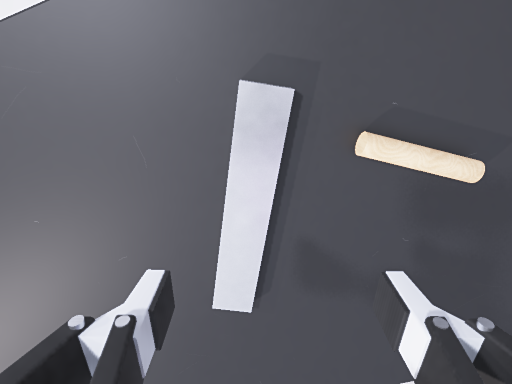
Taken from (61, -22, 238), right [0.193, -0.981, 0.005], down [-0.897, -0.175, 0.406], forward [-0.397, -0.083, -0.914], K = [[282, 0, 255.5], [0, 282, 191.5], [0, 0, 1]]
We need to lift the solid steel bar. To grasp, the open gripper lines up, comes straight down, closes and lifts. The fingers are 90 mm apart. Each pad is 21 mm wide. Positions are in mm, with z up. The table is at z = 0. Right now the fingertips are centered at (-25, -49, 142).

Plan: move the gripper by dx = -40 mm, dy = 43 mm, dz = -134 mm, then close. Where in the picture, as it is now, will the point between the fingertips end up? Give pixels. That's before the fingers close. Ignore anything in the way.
(209, 210)

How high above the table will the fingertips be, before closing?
8 mm

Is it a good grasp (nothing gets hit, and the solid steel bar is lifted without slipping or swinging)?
No.

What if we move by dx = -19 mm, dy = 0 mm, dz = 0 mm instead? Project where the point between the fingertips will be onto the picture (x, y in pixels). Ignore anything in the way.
(265, 321)

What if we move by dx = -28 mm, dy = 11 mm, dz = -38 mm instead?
(242, 276)
